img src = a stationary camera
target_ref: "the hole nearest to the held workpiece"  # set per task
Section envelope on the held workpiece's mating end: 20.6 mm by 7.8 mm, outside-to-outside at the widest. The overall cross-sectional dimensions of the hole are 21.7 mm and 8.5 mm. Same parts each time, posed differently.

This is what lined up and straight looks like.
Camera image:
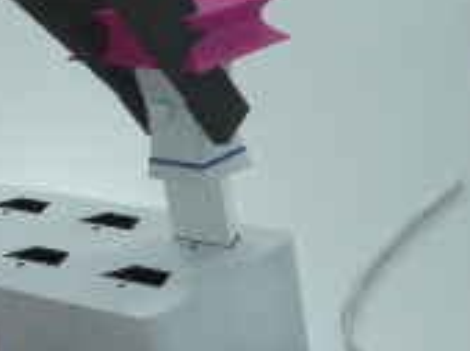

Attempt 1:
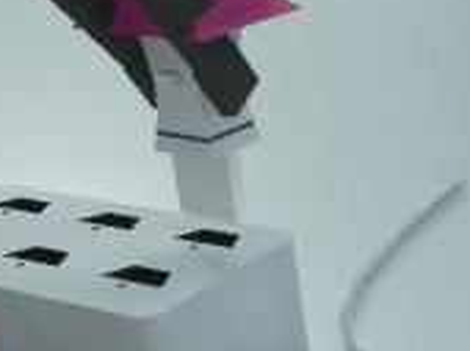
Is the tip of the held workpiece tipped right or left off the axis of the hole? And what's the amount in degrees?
0 deg
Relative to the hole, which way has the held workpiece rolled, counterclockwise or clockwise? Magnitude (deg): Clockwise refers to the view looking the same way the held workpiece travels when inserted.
4 deg clockwise
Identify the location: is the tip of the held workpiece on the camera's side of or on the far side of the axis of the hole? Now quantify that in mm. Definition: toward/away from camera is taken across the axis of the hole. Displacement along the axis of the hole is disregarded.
8.0 mm to the camera's side
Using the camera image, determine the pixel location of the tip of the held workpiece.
(219, 213)

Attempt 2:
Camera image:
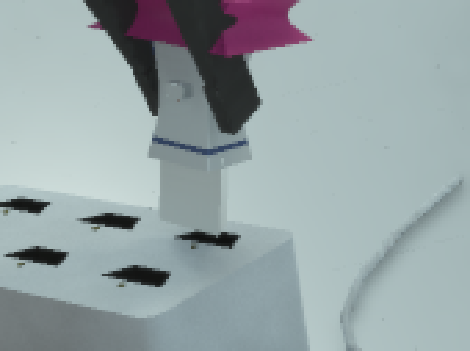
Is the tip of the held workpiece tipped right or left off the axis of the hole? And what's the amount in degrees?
10 deg left
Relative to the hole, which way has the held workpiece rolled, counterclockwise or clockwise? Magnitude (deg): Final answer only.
2 deg counterclockwise
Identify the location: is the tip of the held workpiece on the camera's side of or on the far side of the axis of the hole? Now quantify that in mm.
2.6 mm to the far side
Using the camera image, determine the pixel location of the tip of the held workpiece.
(198, 225)
